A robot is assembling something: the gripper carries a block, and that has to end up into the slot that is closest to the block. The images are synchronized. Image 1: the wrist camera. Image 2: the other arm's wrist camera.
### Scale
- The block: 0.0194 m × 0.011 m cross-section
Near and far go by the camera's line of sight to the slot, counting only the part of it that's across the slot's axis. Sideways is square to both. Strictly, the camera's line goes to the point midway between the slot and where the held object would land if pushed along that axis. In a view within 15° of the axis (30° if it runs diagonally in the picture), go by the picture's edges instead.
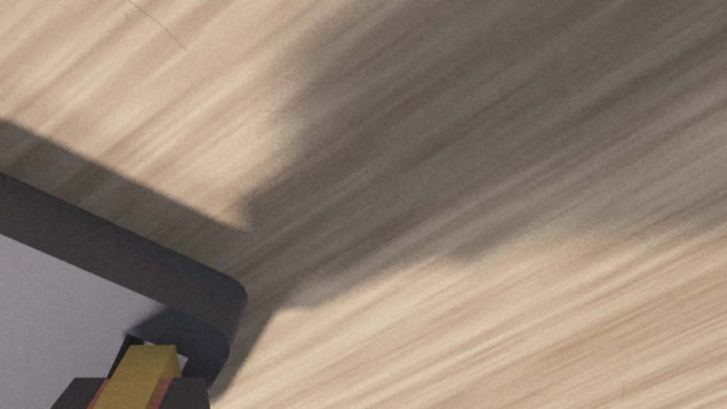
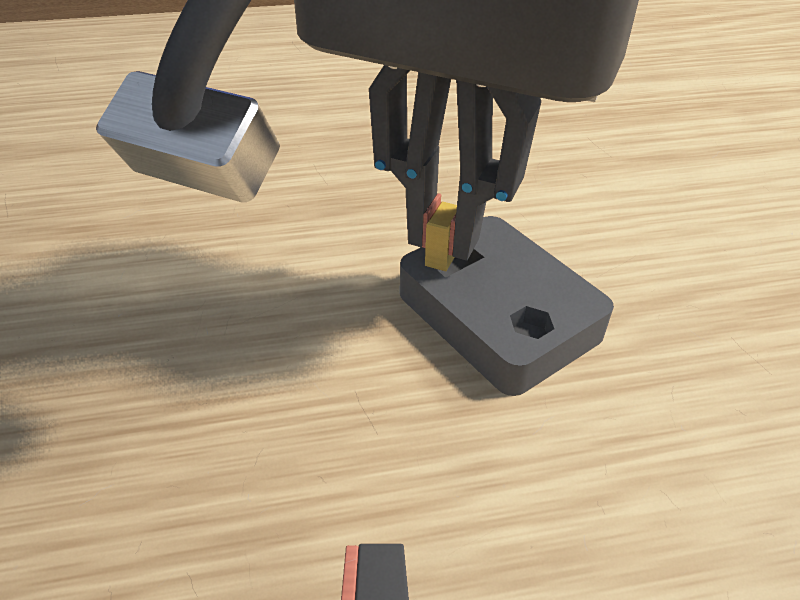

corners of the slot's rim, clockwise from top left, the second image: (424, 259), (463, 240), (484, 257), (445, 277)
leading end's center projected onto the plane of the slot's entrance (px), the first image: (161, 371)
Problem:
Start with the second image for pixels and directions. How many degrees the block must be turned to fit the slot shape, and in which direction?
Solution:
29.9° clockwise
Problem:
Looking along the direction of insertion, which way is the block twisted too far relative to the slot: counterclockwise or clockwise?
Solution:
counterclockwise
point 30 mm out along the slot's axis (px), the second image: (459, 208)
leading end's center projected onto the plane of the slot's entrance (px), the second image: (442, 258)
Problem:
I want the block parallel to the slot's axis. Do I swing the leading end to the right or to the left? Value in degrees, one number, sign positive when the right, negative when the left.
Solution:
-0.7
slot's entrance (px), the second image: (454, 258)
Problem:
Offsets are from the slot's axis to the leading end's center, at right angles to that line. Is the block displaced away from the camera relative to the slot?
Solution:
No
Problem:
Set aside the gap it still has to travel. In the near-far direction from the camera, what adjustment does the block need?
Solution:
Move it farther from the camera.
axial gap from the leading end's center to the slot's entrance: 0.3 mm
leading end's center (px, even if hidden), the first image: (161, 372)
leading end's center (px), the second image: (442, 257)
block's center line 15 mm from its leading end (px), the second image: (444, 233)
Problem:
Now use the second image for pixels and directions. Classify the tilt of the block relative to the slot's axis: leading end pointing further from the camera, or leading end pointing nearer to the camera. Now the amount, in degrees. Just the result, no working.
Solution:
0.9 degrees nearer
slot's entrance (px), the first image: (142, 379)
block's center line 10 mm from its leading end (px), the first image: (146, 403)
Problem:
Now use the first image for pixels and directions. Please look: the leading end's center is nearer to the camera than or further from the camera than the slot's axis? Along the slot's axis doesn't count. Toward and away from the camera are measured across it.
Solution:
nearer
